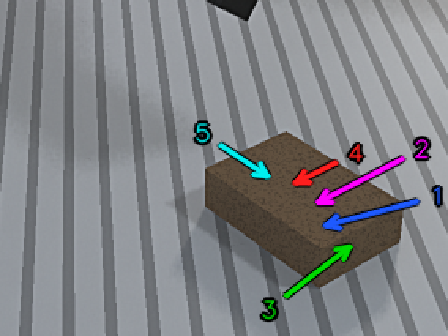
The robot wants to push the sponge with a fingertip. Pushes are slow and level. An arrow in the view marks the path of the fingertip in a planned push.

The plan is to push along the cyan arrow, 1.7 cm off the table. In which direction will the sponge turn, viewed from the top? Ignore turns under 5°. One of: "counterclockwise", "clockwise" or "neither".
neither
